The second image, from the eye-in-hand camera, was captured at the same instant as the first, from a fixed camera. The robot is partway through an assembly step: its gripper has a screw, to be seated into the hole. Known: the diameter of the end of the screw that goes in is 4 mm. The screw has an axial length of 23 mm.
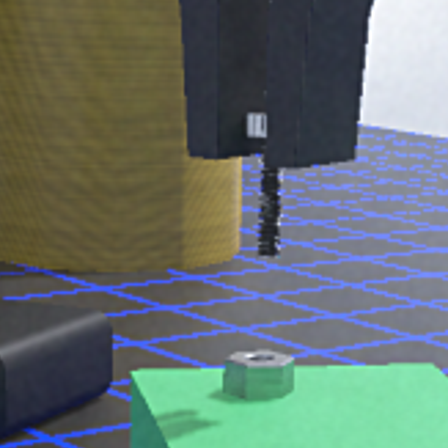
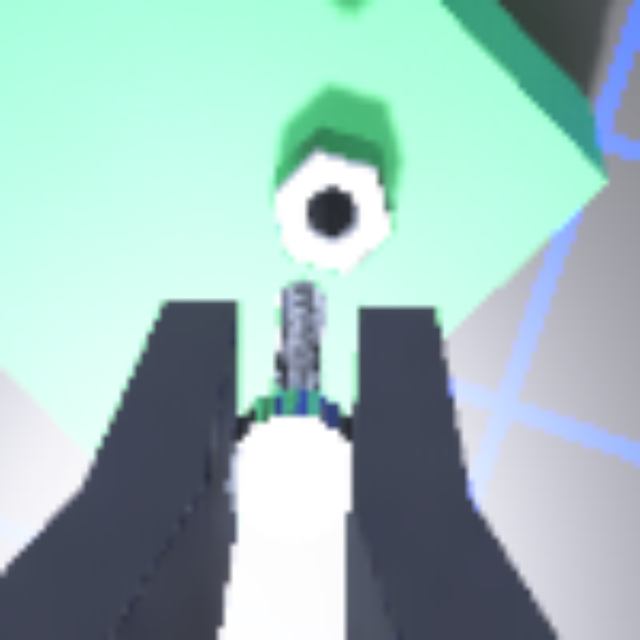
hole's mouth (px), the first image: [259, 357]
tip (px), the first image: [268, 256]
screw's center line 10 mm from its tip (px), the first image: [270, 195]
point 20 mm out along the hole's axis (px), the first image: [261, 238]
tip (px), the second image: [302, 300]
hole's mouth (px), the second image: [332, 214]
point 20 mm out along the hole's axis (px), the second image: [320, 321]
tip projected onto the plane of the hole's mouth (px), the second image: [314, 210]
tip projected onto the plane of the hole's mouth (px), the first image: [266, 359]
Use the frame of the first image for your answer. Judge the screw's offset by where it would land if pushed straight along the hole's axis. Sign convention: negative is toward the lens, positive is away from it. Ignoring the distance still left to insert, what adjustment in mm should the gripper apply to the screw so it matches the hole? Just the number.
1
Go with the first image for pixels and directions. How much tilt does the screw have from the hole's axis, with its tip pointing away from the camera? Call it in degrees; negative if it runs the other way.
-5
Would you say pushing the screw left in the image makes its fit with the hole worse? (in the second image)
Yes
